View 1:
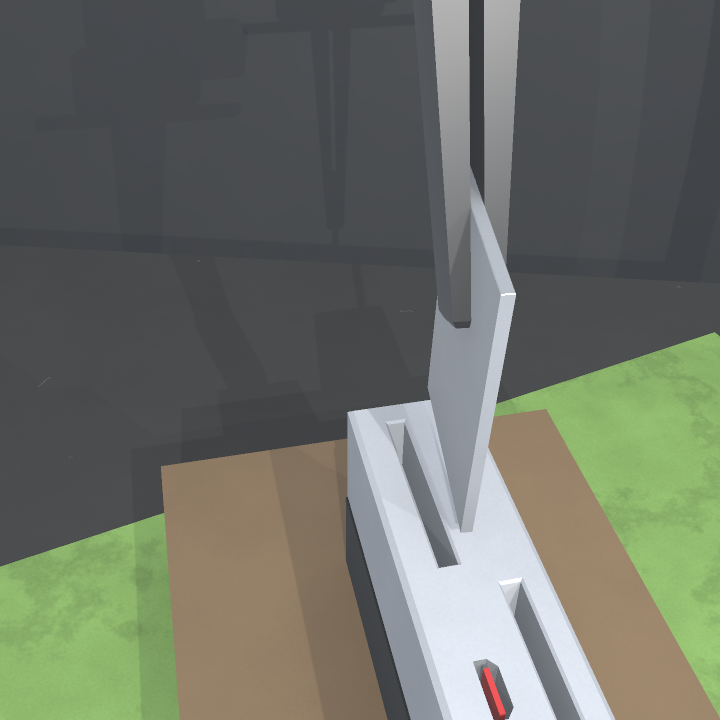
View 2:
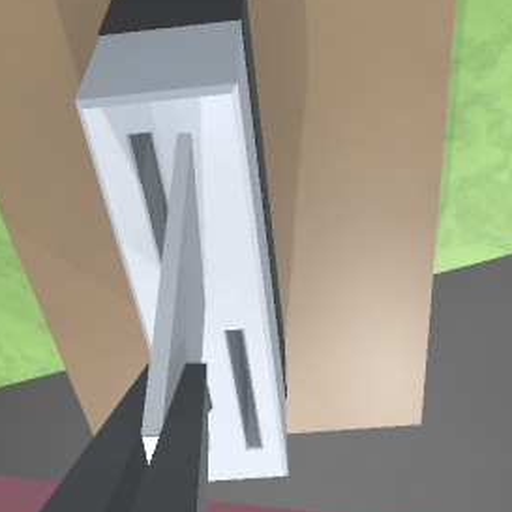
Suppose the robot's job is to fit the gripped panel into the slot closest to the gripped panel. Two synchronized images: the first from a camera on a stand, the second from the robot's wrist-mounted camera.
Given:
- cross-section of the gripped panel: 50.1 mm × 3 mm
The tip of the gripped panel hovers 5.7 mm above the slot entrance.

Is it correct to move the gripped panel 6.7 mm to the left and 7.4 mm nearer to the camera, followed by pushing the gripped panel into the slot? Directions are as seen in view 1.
Not yet. Swing the gripped panel's tail end 5° further from the camera, pivoting on its tip. Turn it 6° anticlockwise, as seen from its tail end. Then make that move, and guide it straight in.
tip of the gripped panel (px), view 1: [448, 454]
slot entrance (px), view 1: [420, 487]
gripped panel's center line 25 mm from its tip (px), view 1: [457, 390]
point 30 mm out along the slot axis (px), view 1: [426, 403]
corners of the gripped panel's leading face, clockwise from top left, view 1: [427, 387], [437, 386], [472, 532], [460, 533]
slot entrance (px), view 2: [162, 233]
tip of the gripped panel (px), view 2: [193, 226]
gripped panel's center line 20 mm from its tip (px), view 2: [188, 285]
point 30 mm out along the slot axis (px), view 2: [150, 310]
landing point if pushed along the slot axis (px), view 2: [194, 213]
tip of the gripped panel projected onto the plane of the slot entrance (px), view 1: [446, 469]
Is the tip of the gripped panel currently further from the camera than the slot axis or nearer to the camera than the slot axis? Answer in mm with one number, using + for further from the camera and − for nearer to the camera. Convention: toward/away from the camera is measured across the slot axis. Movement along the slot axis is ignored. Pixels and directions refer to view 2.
-7.1
